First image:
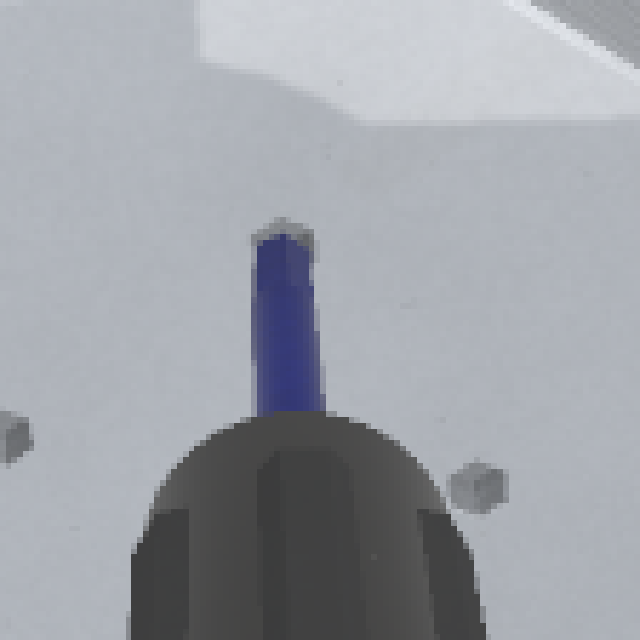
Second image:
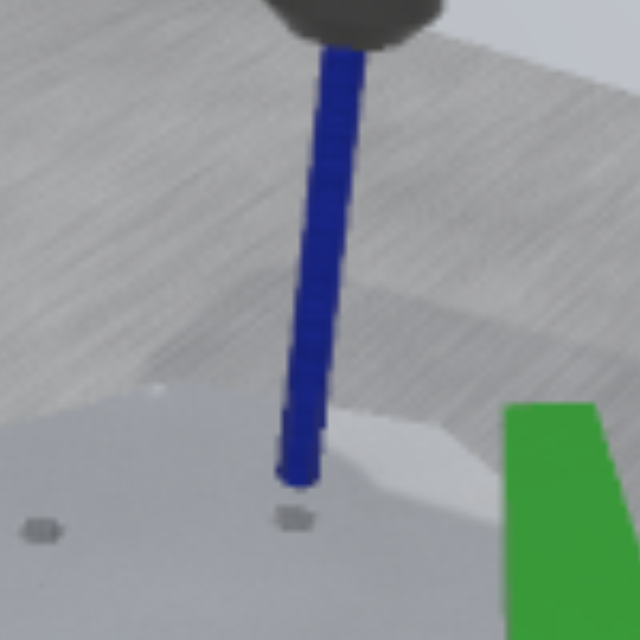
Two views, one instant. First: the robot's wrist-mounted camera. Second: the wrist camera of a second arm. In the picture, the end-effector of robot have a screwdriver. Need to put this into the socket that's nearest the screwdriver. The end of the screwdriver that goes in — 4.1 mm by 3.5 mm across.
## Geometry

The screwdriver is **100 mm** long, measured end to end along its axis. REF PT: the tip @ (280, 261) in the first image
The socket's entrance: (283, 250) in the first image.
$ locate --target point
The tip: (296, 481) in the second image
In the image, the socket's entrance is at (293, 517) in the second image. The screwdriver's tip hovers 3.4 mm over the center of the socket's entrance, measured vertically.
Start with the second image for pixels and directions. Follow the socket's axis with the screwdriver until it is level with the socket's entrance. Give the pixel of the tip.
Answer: (294, 511)
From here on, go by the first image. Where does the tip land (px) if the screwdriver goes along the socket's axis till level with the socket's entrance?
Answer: (278, 236)
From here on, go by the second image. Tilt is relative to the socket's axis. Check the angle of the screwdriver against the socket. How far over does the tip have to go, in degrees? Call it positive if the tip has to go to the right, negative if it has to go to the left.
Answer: +2°
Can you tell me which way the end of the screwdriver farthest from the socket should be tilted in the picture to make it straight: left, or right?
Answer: Left
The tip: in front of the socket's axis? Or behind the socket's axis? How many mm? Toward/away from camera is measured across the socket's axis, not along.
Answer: behind, 1.1 mm
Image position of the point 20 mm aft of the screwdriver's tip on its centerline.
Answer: (318, 284)
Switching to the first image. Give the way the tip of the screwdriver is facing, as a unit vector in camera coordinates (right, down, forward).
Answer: [-0.10, -0.50, 0.86]
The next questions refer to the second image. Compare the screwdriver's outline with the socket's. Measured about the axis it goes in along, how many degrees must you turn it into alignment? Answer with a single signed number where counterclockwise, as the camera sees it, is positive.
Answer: +14 degrees
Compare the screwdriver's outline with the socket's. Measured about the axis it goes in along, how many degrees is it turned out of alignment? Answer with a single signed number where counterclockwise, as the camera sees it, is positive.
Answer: -14 degrees
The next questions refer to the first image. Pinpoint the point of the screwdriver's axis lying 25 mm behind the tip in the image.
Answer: (289, 403)
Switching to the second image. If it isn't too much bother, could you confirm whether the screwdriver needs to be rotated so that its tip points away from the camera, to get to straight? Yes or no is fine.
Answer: Yes
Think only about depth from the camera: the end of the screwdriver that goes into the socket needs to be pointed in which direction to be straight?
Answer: Away from the camera
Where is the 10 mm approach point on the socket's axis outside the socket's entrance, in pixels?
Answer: (299, 429)
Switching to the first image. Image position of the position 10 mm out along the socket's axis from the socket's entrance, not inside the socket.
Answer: (292, 324)
